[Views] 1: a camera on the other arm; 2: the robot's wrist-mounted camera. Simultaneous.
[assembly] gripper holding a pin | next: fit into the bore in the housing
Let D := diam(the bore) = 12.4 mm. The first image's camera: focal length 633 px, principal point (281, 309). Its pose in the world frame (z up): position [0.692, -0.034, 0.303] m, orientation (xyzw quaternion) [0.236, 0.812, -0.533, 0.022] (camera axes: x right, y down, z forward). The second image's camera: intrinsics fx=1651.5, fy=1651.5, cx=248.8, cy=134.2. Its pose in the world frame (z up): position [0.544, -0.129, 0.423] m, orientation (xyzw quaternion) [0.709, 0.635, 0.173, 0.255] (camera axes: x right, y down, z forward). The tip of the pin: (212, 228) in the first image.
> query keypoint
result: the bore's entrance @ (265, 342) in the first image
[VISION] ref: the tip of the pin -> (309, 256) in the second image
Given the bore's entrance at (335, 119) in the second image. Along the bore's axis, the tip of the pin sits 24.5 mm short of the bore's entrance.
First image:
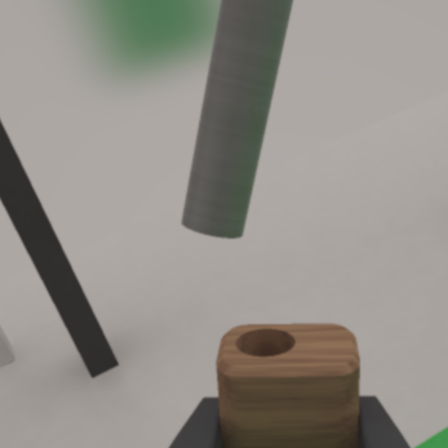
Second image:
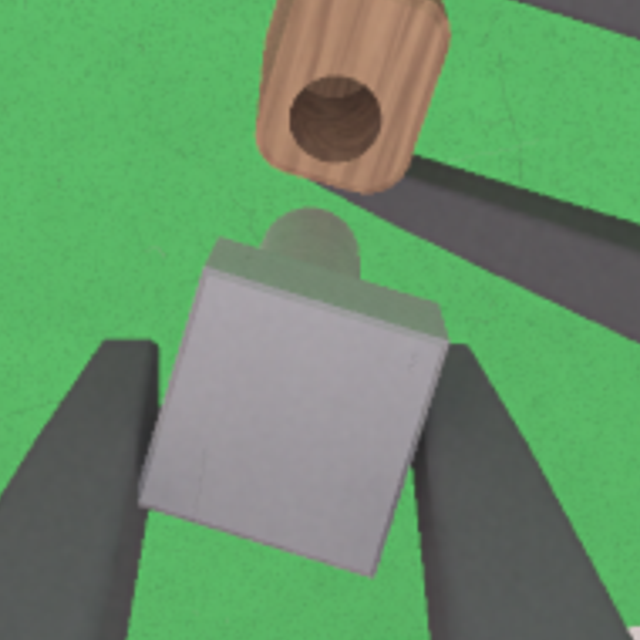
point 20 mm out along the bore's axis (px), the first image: (262, 251)
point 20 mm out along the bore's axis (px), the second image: (337, 174)
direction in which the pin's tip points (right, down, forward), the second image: [0.06, -0.09, 0.99]
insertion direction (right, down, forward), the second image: [0.04, -0.35, 0.94]
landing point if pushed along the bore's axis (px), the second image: (310, 181)
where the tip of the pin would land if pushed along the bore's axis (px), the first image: (220, 341)

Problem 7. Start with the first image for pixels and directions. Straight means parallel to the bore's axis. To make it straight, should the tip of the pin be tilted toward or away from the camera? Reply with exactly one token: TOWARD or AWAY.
AWAY

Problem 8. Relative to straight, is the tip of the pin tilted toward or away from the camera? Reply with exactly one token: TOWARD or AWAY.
TOWARD

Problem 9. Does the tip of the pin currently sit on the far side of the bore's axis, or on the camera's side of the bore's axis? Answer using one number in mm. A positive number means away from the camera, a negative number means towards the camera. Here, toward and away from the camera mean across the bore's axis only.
2

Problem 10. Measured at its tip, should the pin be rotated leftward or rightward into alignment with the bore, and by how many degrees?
Rightward, 15°

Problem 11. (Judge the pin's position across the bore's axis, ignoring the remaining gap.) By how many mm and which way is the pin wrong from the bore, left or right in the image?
9 mm left

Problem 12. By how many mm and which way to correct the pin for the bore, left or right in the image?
9 mm right
